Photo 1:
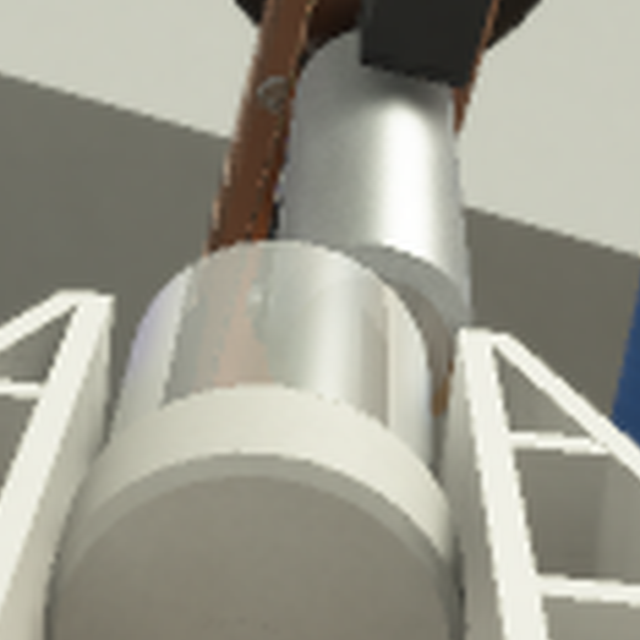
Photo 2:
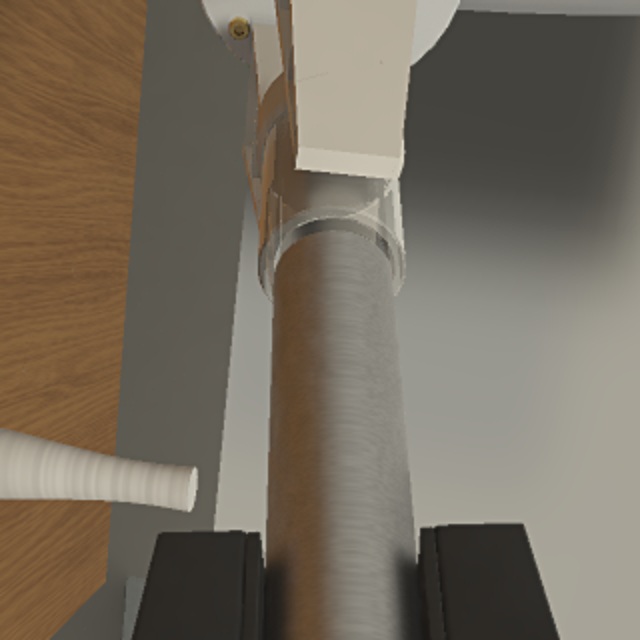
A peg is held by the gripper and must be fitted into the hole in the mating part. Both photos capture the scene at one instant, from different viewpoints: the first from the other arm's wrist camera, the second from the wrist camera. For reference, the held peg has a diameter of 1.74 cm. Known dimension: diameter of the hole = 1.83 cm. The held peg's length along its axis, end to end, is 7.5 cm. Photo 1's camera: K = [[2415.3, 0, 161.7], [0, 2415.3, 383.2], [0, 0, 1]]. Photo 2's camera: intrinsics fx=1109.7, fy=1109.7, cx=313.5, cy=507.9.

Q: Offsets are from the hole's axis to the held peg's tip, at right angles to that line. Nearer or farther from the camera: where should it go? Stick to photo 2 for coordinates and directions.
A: farther
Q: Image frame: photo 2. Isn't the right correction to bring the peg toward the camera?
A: No
